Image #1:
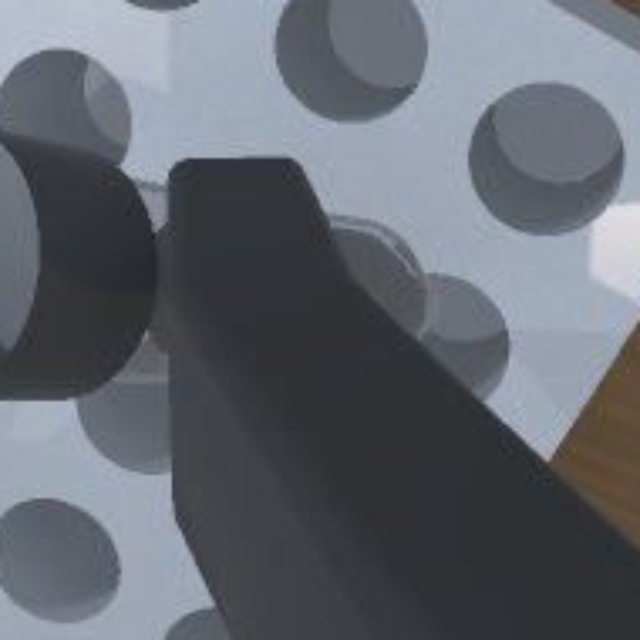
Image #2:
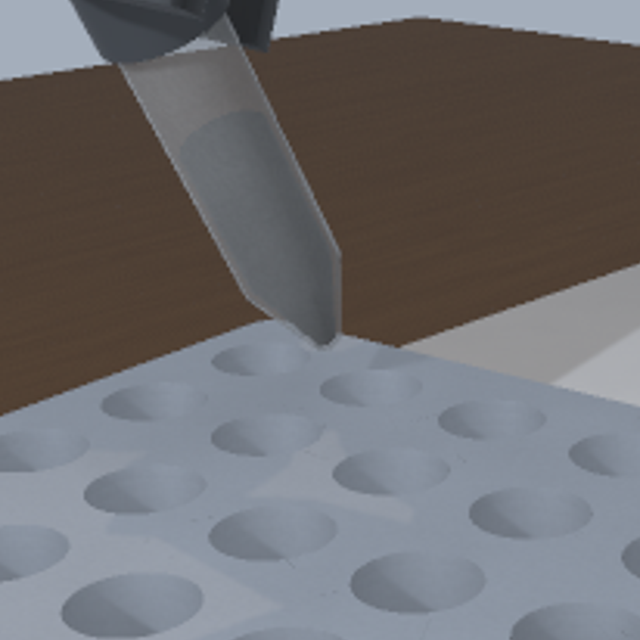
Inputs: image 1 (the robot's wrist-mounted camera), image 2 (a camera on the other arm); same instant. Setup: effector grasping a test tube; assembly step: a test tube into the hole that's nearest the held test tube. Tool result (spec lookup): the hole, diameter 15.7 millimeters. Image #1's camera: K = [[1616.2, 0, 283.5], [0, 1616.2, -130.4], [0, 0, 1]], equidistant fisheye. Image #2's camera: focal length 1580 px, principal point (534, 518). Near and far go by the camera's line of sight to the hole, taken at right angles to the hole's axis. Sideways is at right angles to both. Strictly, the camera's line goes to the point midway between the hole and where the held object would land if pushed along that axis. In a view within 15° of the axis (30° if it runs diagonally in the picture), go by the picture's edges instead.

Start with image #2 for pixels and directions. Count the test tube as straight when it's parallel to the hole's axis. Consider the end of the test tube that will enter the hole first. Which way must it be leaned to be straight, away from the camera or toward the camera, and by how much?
Toward the camera, 18°
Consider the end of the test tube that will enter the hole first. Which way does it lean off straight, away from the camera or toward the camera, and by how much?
Away from the camera, 18°
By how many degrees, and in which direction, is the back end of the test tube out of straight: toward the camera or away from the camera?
18°, toward the camera
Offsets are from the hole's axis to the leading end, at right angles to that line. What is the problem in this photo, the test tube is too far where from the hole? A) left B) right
A
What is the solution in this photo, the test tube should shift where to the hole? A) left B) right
B
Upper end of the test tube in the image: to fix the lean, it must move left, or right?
right
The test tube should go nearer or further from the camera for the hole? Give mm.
Nearer, 1.1 mm.
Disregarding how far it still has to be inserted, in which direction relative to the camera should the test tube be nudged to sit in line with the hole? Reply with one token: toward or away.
toward
